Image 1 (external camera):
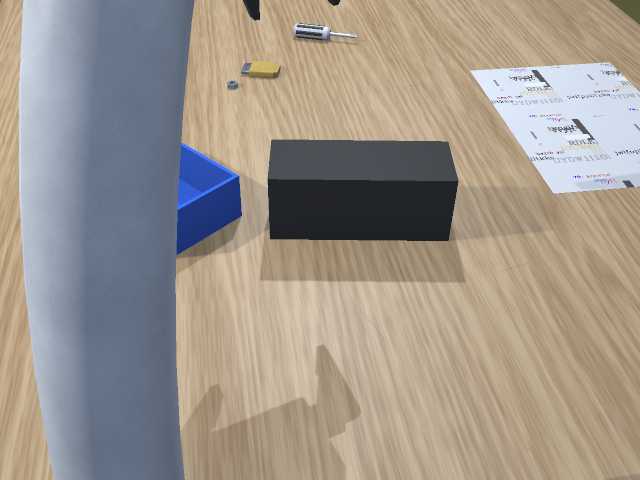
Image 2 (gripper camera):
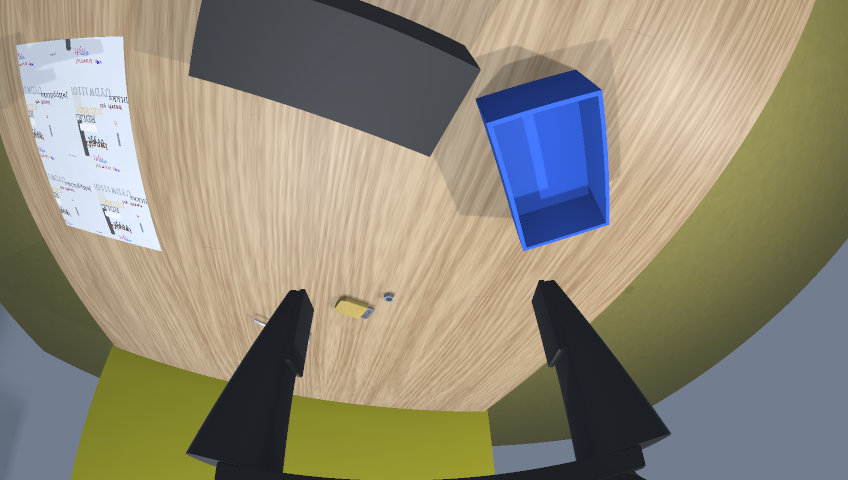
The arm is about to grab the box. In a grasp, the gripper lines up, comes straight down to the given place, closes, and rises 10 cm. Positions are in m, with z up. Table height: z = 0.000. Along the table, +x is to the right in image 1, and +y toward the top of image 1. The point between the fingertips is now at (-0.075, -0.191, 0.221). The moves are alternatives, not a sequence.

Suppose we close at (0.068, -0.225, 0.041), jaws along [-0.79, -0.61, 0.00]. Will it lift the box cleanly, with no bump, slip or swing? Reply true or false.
false

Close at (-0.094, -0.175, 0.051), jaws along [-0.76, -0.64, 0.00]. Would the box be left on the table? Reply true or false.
true
